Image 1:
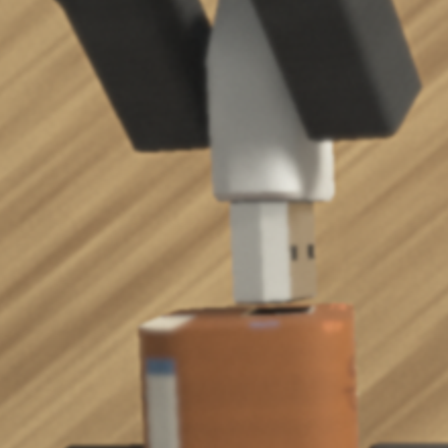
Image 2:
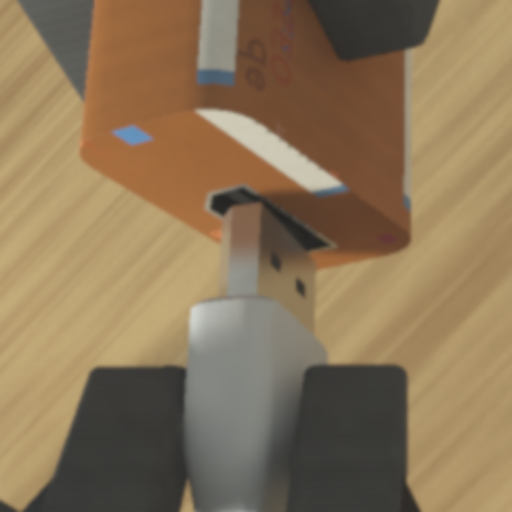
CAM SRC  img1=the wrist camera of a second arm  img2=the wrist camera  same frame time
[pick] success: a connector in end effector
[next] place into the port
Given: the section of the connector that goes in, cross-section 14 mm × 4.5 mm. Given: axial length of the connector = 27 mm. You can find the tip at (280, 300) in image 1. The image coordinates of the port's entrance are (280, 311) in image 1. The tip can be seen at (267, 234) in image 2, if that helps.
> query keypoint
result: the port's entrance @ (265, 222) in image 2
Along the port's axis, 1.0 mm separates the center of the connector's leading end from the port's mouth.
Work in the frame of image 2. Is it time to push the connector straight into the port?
No. Twist the connector 12° counterclockwise, as seen from its tail end. Then push it straight in.
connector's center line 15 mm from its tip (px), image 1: (273, 133)
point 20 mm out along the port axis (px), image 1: (271, 88)
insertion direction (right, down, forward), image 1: [0.03, 1.00, 0.09]
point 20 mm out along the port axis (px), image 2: (255, 436)
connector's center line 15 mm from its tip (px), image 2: (259, 392)
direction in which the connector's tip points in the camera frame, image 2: [0.00, -0.91, 0.41]
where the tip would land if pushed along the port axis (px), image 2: (267, 224)
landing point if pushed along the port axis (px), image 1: (280, 311)
